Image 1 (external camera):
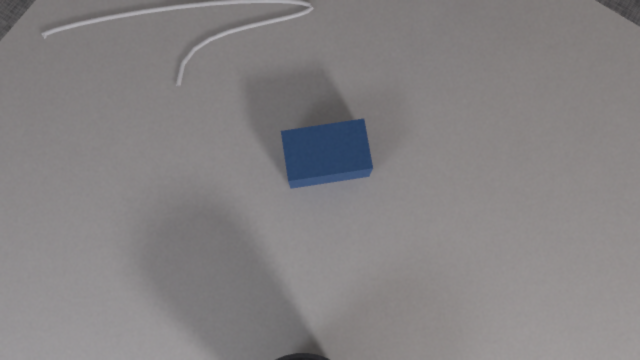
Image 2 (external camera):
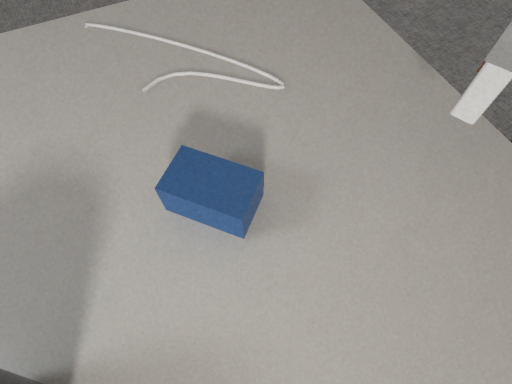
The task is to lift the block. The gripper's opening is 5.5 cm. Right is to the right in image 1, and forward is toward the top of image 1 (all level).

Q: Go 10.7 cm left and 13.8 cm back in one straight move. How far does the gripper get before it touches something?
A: All the way
